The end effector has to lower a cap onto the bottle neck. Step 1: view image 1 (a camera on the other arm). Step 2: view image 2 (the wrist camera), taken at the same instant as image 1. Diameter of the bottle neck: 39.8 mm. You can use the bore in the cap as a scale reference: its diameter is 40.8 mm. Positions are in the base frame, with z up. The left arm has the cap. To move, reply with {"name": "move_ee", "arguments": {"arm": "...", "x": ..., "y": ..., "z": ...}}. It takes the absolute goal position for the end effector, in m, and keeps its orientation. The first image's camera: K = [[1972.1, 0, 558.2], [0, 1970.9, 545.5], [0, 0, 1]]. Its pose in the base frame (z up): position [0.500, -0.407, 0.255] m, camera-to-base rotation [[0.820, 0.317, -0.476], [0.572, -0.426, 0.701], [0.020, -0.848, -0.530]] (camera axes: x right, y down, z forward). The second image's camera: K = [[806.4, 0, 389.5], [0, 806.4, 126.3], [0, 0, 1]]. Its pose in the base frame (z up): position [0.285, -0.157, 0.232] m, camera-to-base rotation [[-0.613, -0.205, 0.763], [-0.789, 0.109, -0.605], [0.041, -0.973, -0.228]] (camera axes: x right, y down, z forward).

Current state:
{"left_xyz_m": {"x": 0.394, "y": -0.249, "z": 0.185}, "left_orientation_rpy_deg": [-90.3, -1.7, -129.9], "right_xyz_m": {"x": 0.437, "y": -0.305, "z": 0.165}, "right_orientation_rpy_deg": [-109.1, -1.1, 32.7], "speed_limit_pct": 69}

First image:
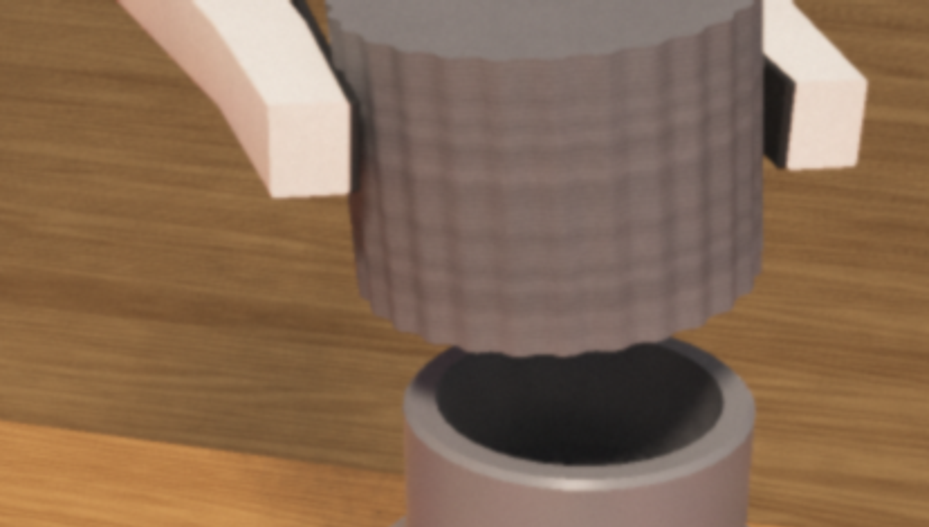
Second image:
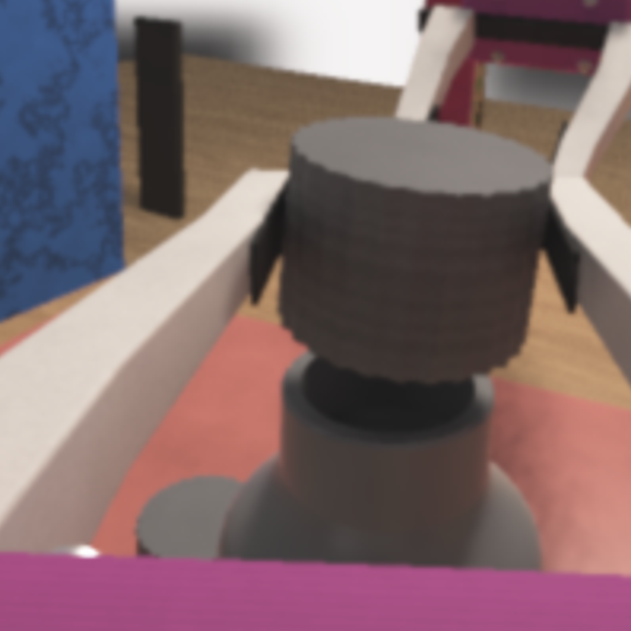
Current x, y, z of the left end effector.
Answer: {"x": 0.394, "y": -0.249, "z": 0.185}

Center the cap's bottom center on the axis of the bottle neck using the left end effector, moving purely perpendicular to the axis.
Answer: {"name": "move_ee", "arguments": {"arm": "left", "x": 0.397, "y": -0.249, "z": 0.185}}
